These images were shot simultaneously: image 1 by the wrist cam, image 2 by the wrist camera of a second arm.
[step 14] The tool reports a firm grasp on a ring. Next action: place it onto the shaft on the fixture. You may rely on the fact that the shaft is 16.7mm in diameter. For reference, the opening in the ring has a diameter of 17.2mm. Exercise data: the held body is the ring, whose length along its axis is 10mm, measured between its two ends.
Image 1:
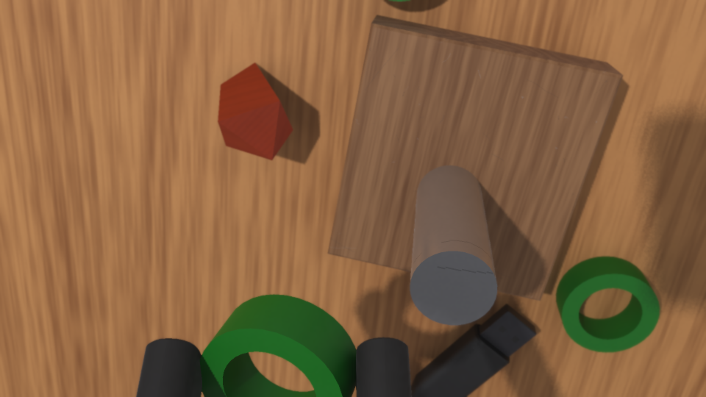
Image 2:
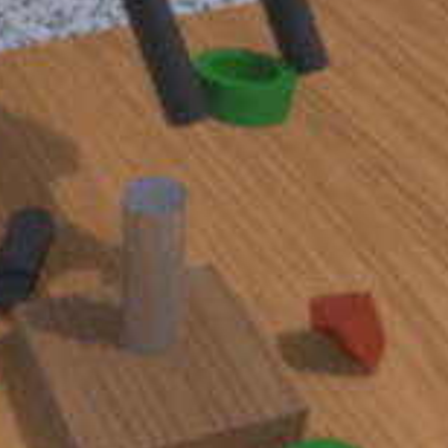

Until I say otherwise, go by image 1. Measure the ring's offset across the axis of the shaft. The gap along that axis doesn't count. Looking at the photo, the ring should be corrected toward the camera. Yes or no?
Yes
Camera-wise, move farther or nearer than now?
Nearer
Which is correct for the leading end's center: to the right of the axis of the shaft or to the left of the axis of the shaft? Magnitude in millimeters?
28.3 mm left
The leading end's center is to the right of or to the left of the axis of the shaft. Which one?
Left
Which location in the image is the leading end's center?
(290, 354)
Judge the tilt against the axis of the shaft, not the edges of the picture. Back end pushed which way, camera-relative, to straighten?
Toward the camera.
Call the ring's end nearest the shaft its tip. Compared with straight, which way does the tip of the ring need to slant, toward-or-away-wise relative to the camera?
Away from the camera
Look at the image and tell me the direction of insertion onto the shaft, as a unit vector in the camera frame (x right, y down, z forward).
[0.12, -0.40, 0.91]
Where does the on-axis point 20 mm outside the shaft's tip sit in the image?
(456, 353)
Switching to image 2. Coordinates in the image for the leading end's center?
(239, 105)
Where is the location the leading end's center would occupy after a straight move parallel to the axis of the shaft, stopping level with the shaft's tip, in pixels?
(236, 148)
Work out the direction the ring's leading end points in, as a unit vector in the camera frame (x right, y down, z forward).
[-0.10, 0.83, 0.55]
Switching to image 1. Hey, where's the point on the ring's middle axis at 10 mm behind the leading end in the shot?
(270, 391)
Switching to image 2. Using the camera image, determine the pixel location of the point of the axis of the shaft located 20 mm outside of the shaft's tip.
(156, 126)
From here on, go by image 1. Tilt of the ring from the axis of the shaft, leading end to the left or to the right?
Right
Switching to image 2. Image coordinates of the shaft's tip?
(155, 195)
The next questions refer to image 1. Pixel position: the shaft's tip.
(453, 289)
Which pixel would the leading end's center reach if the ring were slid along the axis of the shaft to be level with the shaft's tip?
(304, 314)
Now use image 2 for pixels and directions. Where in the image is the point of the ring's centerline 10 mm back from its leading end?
(245, 69)
